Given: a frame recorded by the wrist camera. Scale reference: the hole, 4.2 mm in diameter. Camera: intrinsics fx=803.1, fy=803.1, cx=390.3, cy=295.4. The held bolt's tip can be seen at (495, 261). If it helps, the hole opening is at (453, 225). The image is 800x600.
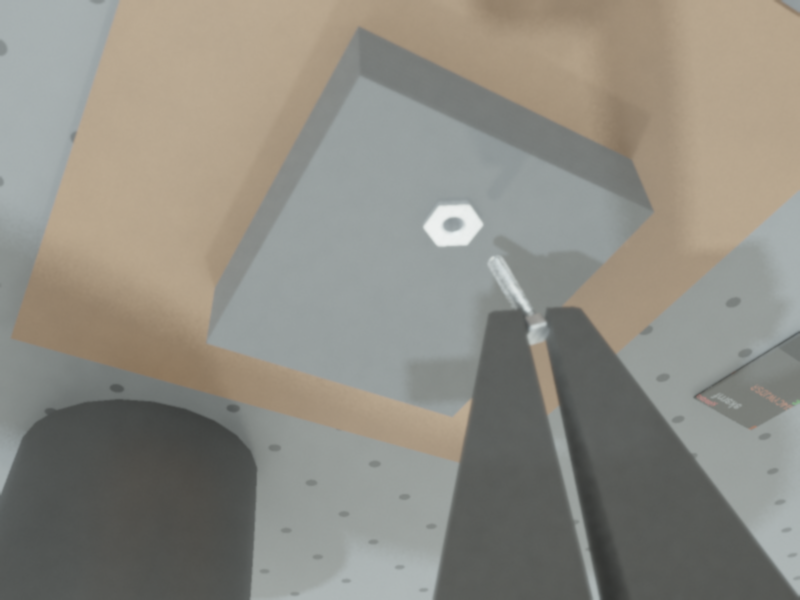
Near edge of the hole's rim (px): (451, 217)
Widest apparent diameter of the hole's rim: 22 px
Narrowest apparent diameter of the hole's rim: 16 px
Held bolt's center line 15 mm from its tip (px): (527, 317)
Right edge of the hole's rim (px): (464, 223)
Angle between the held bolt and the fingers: 14°
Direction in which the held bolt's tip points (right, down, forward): [-0.29, -0.67, 0.69]
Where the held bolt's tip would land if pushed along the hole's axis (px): (488, 227)
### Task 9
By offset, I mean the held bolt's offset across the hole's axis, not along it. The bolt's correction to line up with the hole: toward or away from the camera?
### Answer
Toward
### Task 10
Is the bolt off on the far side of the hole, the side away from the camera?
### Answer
Yes
